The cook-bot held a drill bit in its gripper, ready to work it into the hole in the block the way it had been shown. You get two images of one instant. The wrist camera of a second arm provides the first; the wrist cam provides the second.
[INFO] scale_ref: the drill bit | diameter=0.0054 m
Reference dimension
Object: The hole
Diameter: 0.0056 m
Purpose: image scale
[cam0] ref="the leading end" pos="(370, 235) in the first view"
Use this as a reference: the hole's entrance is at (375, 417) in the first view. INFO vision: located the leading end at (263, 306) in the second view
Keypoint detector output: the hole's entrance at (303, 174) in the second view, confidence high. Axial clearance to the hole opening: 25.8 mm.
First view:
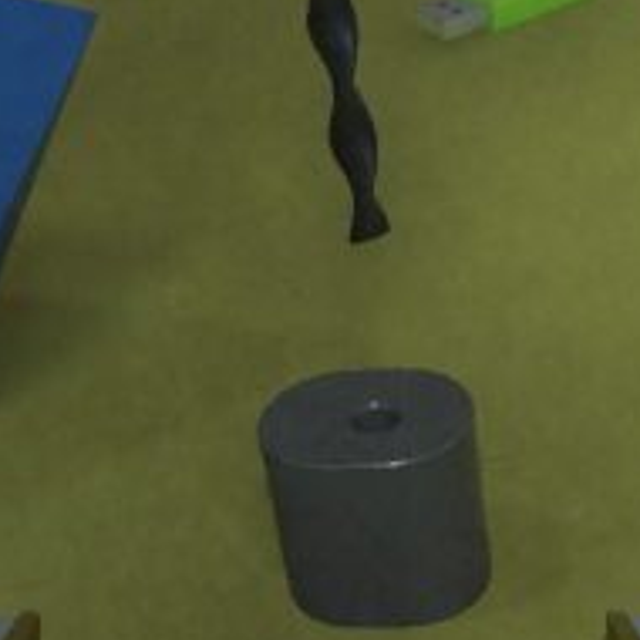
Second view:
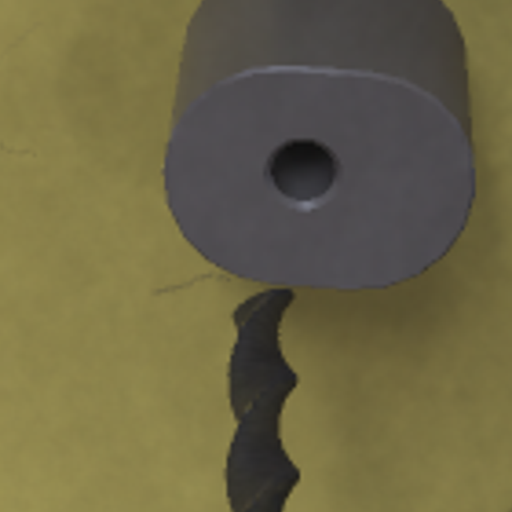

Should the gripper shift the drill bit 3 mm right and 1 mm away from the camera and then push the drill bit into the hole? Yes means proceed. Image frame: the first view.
No. That move goes the wrong way. Move the drill bit 3 mm left and 1 mm away from the camera. Then push it straight in.
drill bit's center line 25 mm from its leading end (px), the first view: (332, 29)
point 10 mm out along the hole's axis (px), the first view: (365, 350)
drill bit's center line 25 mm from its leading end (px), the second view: (263, 475)
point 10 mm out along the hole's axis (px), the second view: (300, 224)
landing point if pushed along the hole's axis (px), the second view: (273, 169)
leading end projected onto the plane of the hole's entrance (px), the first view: (396, 417)

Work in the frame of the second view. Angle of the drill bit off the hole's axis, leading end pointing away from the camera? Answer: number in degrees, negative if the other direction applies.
-1
